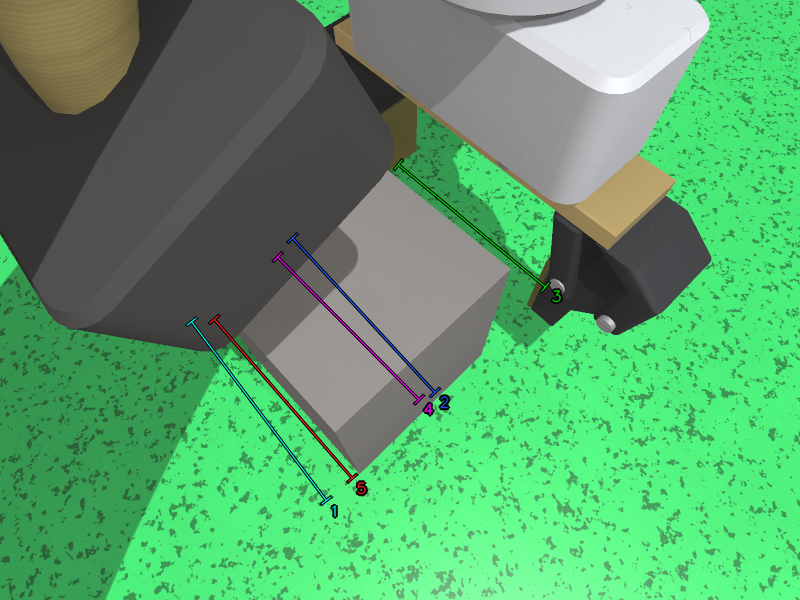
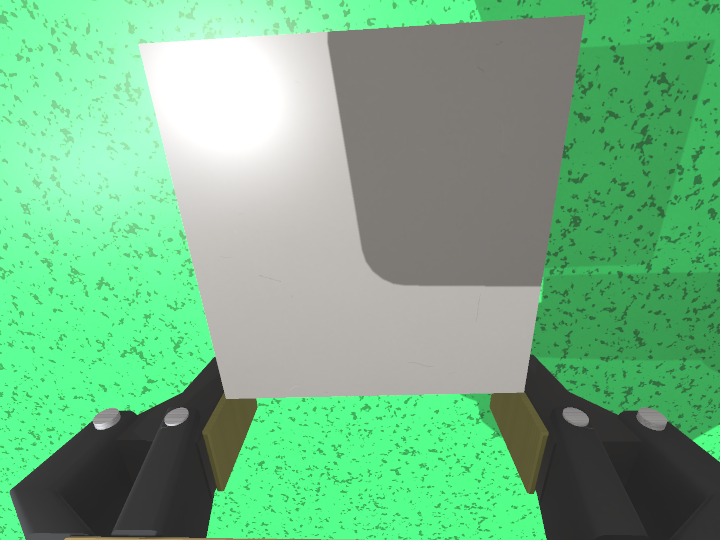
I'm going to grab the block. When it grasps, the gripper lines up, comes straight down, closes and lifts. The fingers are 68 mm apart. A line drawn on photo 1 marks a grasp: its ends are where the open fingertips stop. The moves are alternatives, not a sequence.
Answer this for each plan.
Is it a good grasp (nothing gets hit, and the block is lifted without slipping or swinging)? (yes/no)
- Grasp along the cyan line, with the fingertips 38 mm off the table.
no
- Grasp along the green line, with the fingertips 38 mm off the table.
no
